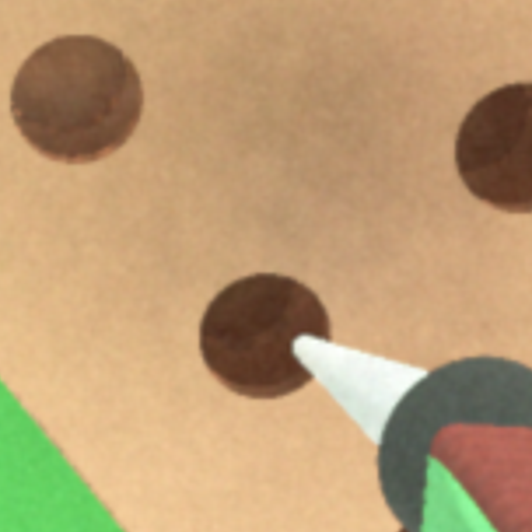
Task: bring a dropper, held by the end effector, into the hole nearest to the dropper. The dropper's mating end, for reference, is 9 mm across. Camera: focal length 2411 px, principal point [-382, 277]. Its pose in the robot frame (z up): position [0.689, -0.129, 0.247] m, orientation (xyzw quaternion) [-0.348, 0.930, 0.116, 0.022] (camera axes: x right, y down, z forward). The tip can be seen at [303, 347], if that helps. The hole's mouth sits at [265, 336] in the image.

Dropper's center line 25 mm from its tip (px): [428, 424]
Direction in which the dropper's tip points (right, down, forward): [-0.09, -0.20, 0.98]
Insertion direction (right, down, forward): [0.12, -0.20, 0.97]
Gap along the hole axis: 3 mm
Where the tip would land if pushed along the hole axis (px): [299, 340]

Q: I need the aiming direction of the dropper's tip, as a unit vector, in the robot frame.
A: [0.15, 0.14, -0.98]

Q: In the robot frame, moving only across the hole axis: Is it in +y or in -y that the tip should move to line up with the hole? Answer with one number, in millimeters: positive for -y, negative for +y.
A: -2

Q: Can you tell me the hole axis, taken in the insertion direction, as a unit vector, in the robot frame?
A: [0.00, 0.00, -1.00]

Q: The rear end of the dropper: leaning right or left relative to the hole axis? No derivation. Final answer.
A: Right

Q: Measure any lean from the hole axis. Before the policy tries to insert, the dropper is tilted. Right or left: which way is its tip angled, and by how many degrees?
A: Left, 12 degrees
